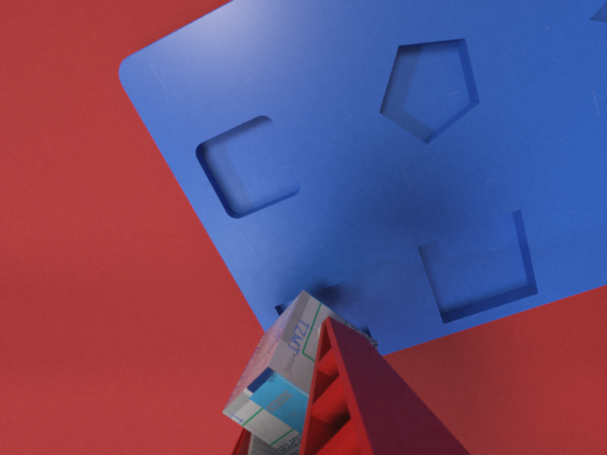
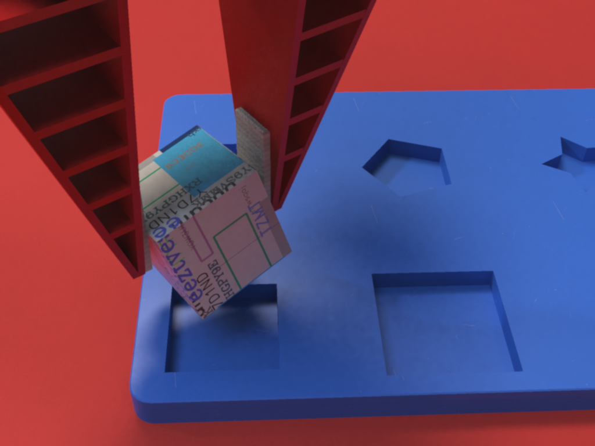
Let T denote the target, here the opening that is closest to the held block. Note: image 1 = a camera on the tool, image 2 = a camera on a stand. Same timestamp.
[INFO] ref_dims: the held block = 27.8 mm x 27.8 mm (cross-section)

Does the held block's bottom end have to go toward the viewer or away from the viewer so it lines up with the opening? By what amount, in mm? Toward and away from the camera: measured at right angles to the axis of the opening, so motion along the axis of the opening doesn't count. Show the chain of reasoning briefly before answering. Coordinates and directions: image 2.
Image 2: leading end at x=220, y=258, opening at x=223, y=325
Image 1: leading end at x=316, y=338, opening at x=324, y=323
Let g be the gap along the axis, d the offset away from image 2's camera, and s the offset to the right in image 2
s ≈ 0.4 mm
In image 2 it looks 17.2 mm out along the axis: 0.63 g + 0.78 d = 17.2
In image 1 it looks 4.3 mm out along the axis: 0.61 g - 0.73 d - 0.31 s = 4.3
Solving: g = 17.1 mm, d = 8.2 mm
Final answer: 8.2 mm toward
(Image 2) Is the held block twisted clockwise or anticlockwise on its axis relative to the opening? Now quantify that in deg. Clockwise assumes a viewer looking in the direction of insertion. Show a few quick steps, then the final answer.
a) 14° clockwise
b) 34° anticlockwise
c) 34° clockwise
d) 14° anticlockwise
Across its leading end, its midline runs from x=176, y=290 to x=262, y=227
Matched to the opening, that would run from x=169, y=270 to x=271, y=246
So it's rolled about 34° anticlockwise
Final answer: b
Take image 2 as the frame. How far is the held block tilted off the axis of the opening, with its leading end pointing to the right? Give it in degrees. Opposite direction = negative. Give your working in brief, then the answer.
Leading end at x=220, y=258
20 mm back along its center line: x=191, y=204
If it were straight, that would be at x=215, y=200
The difference has a component of 24.8 px to the left
At about 4.19 px/mm, that's 24.8 / 4.19 = 5.9 mm
Its rear end leans asin(5.9 / 20) = 17° that way, so its leading end points to the right
Final answer: 17
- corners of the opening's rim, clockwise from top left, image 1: x=274, y=306, x=347, y=280, x=373, y=340, x=305, y=362
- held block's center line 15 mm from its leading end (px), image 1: x=303, y=377
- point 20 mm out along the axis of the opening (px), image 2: x=219, y=274
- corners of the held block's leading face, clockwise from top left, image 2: x=151, y=264, x=235, y=203, x=292, y=252, x=203, y=320
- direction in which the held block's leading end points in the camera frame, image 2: [0.28, 0.68, 0.68]
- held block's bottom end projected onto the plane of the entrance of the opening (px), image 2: x=223, y=301
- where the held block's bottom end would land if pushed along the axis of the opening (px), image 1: x=315, y=307
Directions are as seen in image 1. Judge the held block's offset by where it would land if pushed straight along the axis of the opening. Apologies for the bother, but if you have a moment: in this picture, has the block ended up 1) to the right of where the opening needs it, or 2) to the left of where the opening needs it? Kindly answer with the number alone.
2
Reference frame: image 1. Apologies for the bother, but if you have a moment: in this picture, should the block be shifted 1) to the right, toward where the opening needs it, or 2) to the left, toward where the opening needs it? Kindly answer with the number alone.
1
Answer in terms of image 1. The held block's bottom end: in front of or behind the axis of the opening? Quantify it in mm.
7.7 mm in front
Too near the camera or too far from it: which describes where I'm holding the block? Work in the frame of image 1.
Too near the camera.
